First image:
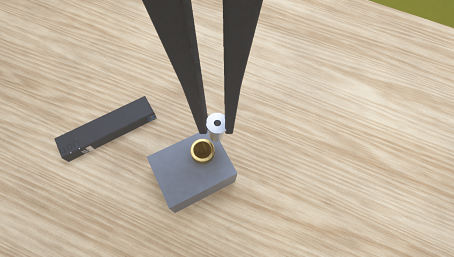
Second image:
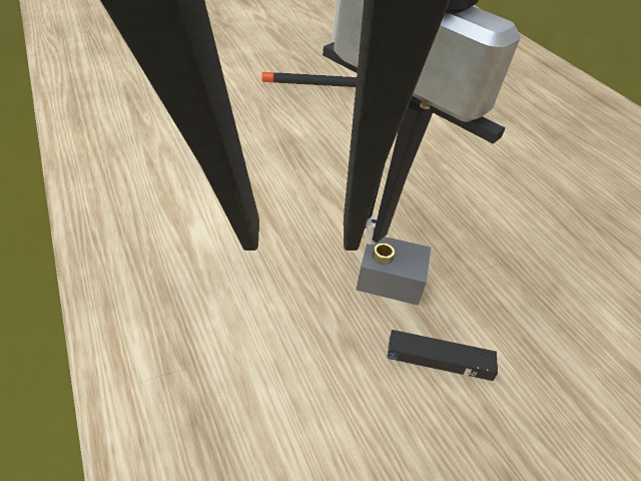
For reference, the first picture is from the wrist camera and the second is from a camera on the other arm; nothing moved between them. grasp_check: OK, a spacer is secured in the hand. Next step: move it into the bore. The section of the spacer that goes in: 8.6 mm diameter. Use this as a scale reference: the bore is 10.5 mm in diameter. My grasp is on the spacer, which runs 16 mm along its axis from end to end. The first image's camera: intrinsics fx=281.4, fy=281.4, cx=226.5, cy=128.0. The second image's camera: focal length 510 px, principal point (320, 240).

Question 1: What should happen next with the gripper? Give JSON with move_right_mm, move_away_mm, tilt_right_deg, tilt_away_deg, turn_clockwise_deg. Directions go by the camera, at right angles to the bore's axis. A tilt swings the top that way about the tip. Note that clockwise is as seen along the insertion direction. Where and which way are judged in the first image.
{"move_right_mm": -8.5, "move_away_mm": -5.6, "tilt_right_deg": -3, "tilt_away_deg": 0, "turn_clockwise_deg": 0}
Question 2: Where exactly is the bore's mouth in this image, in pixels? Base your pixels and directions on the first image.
(202, 149)
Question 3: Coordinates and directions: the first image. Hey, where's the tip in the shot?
(216, 134)
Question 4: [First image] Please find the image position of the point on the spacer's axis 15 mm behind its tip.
(217, 123)
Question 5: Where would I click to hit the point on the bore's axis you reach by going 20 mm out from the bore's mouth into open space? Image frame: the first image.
(200, 137)
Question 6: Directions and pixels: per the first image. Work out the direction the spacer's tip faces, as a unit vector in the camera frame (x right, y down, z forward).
[-0.08, 0.39, 0.92]
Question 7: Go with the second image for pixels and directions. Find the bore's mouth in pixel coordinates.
(384, 250)
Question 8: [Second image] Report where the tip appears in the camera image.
(371, 240)
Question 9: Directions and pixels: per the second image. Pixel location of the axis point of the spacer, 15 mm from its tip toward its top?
(373, 222)
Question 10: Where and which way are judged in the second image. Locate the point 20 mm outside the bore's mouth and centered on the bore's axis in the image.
(389, 228)
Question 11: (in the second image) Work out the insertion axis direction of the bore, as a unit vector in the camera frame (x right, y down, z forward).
[-0.08, 0.71, 0.70]
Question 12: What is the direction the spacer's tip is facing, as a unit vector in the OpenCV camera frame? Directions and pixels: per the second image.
[-0.05, 0.73, 0.68]
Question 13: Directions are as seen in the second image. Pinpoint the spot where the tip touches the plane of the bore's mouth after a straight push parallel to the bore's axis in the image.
(369, 248)
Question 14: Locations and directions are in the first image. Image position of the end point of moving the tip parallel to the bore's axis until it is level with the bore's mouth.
(216, 139)
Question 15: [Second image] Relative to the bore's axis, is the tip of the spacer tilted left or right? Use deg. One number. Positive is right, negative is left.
2.3
